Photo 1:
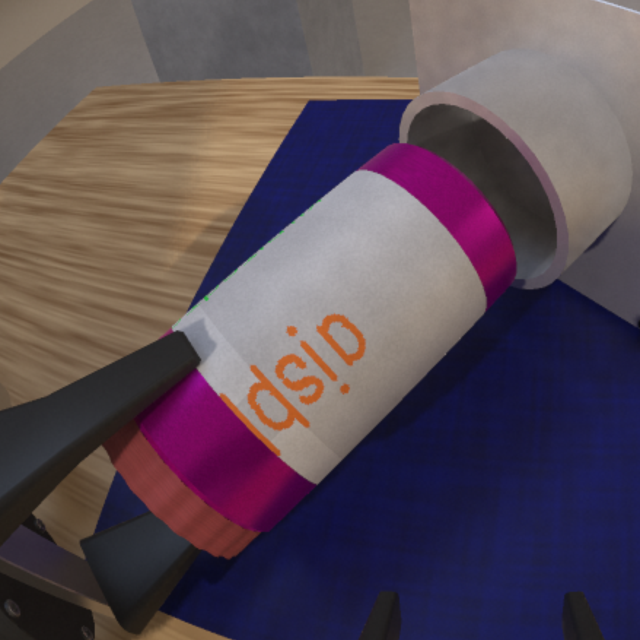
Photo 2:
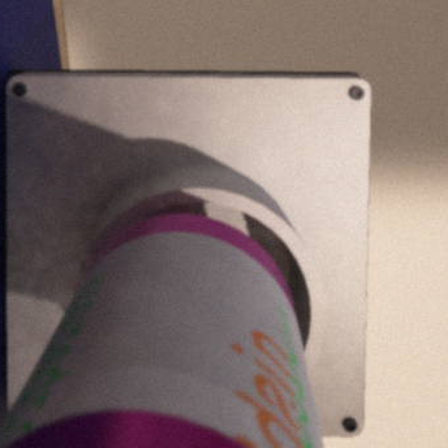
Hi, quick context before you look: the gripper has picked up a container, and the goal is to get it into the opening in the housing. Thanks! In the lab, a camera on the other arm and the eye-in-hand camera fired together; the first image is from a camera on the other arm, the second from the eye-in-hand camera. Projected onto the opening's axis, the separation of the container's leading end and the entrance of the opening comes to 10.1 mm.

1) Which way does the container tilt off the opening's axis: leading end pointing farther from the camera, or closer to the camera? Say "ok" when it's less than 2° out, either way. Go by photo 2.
ok
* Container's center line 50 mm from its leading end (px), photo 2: (168, 429)
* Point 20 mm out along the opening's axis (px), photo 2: (201, 345)
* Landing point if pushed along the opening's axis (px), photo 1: (468, 201)
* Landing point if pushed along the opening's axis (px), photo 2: (184, 301)
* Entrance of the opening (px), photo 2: (198, 313)
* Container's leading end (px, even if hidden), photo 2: (185, 316)

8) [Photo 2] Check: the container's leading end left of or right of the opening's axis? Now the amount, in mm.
Left, 4 mm
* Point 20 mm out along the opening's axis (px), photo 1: (433, 228)

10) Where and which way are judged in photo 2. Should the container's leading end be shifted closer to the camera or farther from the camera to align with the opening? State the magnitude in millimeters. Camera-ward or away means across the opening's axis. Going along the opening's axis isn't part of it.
Farther, 4 mm

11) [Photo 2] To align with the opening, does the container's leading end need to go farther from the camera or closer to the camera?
Farther
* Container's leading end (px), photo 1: (447, 216)
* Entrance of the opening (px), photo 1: (475, 196)
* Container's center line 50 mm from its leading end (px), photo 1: (339, 316)

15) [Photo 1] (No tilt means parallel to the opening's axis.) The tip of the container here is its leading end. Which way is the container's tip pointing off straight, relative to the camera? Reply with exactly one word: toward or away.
toward

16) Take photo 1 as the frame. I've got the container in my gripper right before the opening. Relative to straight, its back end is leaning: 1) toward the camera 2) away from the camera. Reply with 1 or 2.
2
